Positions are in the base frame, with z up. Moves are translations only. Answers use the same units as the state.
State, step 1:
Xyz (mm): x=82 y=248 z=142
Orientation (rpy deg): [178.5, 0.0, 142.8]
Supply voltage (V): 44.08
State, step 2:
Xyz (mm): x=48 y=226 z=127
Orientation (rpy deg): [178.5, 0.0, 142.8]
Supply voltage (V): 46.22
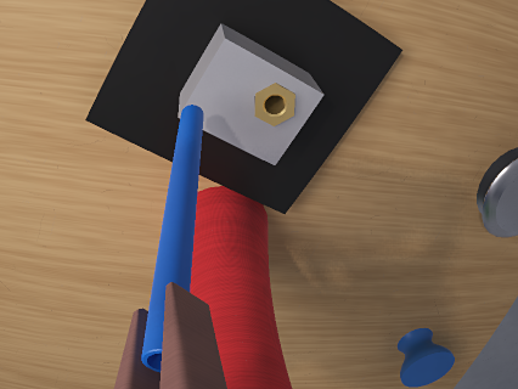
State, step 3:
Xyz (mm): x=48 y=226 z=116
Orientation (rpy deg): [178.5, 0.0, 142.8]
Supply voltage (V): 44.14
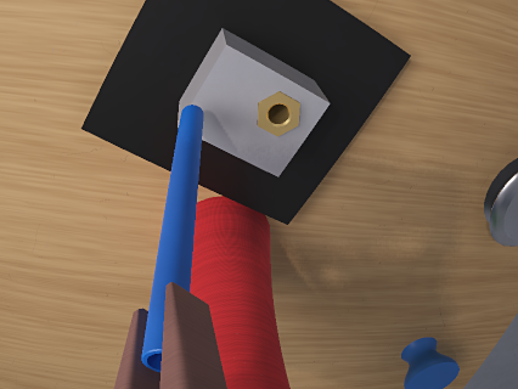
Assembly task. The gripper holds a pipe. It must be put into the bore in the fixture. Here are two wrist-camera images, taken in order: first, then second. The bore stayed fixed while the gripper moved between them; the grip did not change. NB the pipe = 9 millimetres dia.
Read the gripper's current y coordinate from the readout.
226 mm

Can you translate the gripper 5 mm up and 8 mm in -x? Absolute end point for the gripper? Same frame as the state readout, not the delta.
x=40 y=226 z=121

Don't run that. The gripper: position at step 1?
x=82 y=248 z=142
